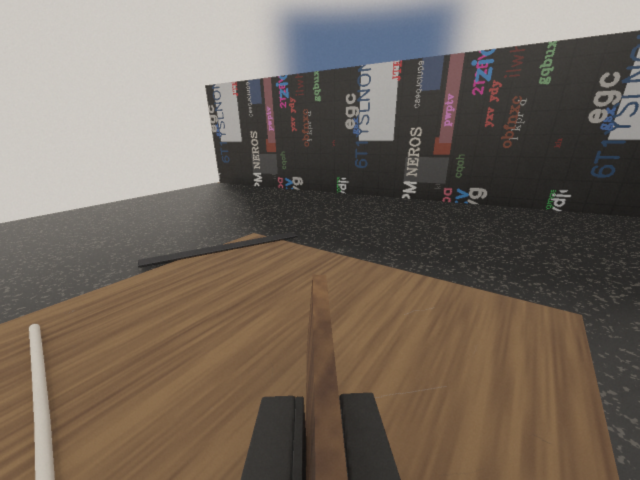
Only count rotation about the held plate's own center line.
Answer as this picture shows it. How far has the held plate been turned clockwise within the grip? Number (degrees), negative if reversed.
+6

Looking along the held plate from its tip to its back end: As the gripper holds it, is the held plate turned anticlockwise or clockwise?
anticlockwise

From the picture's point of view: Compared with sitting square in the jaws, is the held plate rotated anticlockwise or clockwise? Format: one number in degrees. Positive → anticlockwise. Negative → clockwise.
-6
